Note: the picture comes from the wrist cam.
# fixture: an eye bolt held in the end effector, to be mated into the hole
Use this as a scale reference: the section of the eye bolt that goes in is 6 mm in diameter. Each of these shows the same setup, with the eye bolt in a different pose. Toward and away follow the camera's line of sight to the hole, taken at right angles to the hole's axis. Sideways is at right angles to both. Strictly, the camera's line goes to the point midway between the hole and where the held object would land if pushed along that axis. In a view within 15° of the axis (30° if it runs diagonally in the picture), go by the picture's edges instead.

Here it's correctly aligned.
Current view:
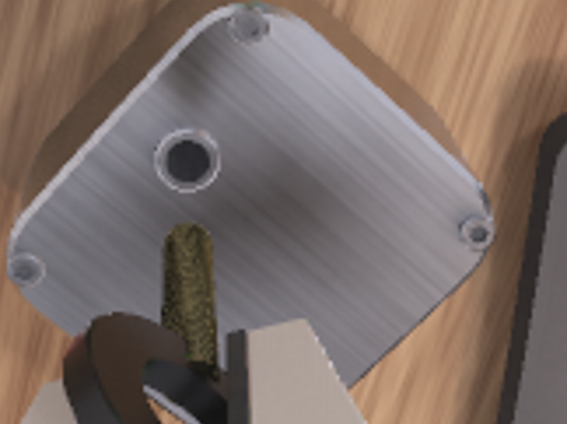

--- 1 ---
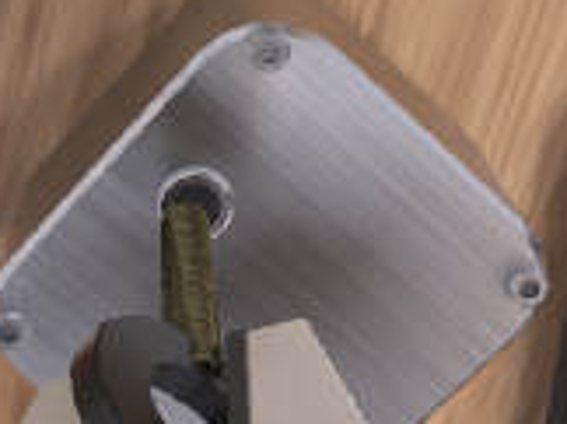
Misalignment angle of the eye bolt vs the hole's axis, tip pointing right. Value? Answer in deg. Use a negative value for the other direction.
-1
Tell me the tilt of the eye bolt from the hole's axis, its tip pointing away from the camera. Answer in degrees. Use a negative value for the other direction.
-4
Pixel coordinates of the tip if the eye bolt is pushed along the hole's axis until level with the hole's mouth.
(184, 214)
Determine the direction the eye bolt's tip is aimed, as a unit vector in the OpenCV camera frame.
[-0.08, -0.50, 0.86]

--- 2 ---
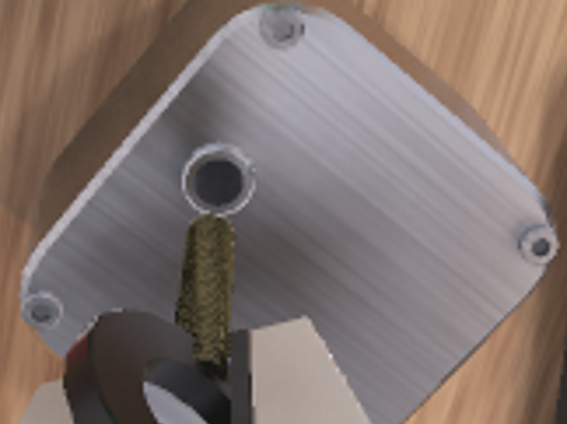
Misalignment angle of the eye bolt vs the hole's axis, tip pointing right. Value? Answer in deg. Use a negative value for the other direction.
5
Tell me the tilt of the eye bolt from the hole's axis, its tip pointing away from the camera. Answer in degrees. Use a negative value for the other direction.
-1
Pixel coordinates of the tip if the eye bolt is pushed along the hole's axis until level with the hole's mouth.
(207, 204)
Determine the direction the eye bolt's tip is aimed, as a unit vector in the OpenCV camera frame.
[0.01, -0.46, 0.89]

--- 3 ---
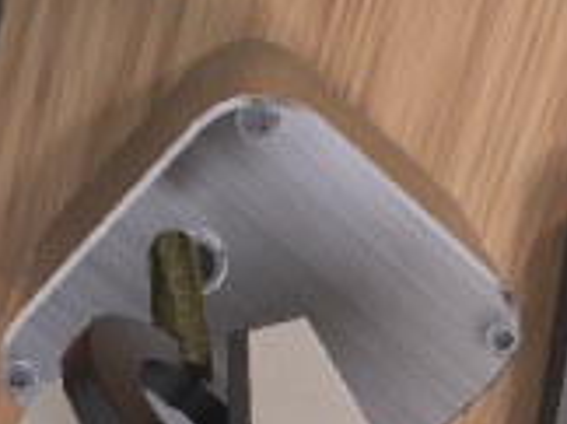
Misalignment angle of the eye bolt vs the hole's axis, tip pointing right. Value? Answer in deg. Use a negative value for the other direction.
-3
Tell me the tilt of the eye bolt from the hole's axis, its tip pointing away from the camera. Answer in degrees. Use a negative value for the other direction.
-1
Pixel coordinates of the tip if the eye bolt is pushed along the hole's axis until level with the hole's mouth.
(175, 215)
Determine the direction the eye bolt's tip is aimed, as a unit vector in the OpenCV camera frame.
[-0.10, -0.42, 0.90]

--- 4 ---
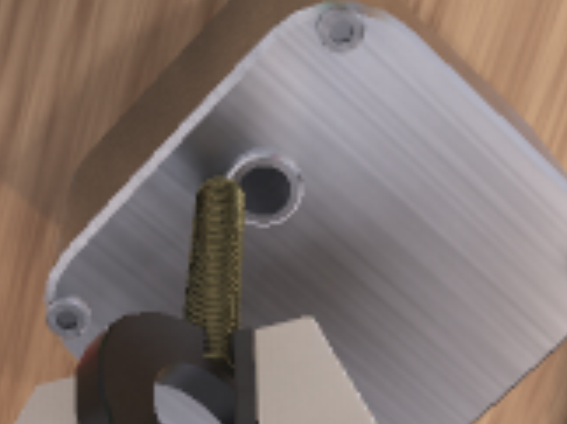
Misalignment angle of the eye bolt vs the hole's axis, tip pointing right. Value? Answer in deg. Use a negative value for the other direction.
5
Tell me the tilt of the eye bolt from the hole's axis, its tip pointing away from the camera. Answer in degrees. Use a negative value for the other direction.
-9
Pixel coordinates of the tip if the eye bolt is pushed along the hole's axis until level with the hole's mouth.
(220, 195)
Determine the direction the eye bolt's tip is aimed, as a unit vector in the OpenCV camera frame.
[0.01, -0.58, 0.81]

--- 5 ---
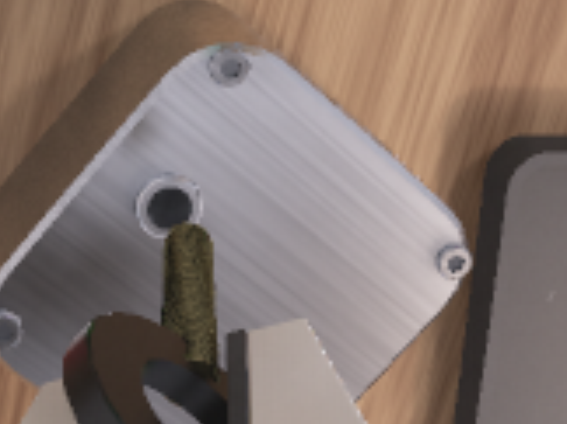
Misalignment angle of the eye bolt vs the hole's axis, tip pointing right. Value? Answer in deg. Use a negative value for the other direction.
9
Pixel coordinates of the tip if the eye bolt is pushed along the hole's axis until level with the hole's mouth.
(161, 183)
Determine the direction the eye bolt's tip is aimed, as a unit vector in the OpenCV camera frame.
[-0.06, -0.44, 0.90]

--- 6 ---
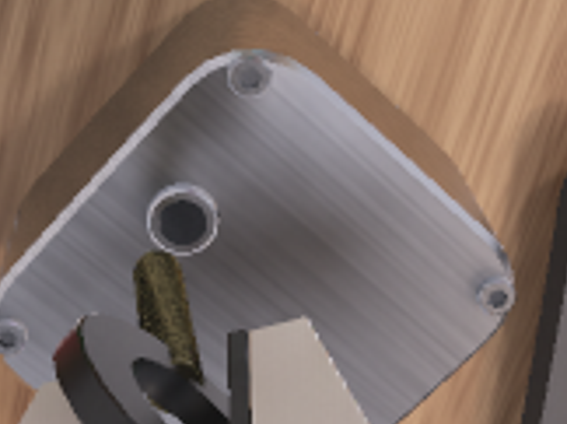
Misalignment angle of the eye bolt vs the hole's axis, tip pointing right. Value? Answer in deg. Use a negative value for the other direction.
-4
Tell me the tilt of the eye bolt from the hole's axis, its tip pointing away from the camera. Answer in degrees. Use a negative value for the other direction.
5
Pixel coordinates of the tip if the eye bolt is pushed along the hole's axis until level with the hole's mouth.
(159, 232)
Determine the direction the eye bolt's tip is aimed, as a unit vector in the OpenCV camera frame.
[-0.13, -0.35, 0.93]

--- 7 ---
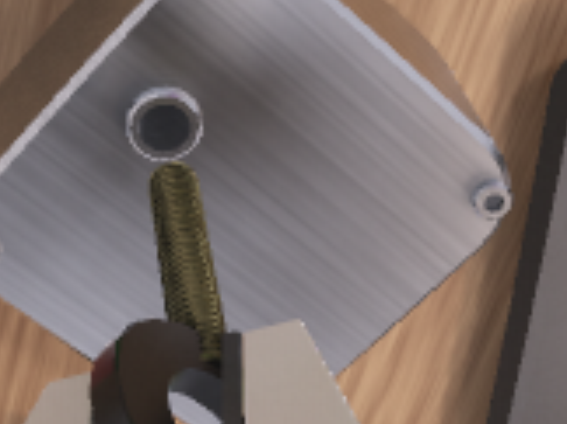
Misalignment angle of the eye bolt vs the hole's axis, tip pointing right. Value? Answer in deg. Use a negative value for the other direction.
-3
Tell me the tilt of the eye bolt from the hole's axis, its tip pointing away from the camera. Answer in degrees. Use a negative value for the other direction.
-8
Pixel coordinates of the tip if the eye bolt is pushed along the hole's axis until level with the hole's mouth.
(170, 146)
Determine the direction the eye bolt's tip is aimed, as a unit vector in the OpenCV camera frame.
[-0.15, -0.63, 0.76]
